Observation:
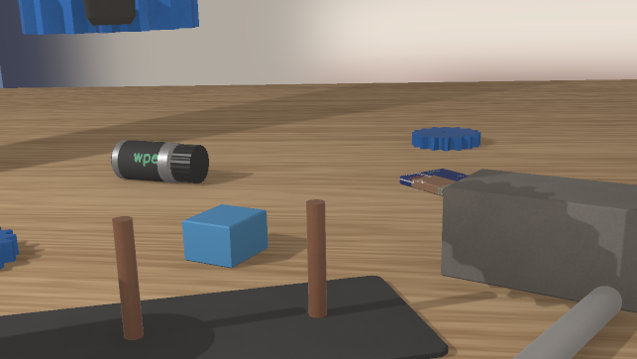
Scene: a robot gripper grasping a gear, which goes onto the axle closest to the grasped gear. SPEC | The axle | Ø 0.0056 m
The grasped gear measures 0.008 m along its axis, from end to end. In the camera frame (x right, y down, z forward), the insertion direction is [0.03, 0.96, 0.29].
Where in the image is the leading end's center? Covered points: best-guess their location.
(112, 29)
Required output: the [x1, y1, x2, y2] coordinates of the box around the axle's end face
[112, 216, 132, 221]
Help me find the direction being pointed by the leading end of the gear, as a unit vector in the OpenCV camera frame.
[0.03, 0.96, 0.29]
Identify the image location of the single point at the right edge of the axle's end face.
(132, 217)
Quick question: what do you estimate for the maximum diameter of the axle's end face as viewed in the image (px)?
20 px
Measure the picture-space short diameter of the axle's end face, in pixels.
5 px
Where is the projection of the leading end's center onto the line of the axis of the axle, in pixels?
(103, 30)
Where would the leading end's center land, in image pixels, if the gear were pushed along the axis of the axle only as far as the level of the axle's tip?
(130, 219)
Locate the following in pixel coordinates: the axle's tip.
(122, 218)
